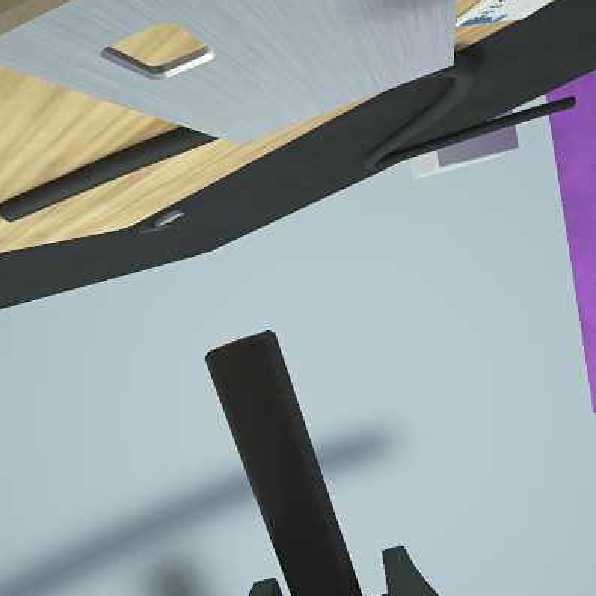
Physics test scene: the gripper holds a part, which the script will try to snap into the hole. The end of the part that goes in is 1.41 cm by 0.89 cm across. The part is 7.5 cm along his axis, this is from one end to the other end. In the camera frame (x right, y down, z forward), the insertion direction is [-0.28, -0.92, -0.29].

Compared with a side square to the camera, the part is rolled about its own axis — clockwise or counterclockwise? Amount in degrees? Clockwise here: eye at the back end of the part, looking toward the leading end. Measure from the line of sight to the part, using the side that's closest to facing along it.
Counterclockwise, 12°

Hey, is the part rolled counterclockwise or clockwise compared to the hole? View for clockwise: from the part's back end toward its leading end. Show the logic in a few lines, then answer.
Across its leading end, its midline runs from (217, 347) to (263, 332)
Matched to the hole, that would run from (219, 346) to (262, 333)
So it's rolled about 11° clockwise
Answer: Clockwise

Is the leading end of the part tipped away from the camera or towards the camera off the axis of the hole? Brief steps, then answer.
Leading end at (240, 340)
30 mm back along its center line: (302, 518)
If it were straight, that would be at (299, 513)
The difference has a component of 6.6 px towards the camera
At about 2.66 px/mm, that's 6.6 / 2.66 = 2.5 mm
Its back end leans asin(2.5 / 30) = 5° that way, so its leading end points away from the camera
Answer: Away

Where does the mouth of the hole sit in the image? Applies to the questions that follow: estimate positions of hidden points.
(161, 54)

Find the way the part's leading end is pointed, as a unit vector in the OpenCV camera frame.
[-0.30, -0.93, -0.21]

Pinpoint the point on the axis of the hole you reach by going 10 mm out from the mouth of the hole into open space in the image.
(189, 136)

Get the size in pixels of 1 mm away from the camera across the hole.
3.2

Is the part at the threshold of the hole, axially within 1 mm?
No

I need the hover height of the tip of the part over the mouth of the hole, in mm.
38.0 mm

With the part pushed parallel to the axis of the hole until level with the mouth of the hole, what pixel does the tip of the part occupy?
(144, 59)

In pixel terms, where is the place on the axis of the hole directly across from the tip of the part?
(255, 335)
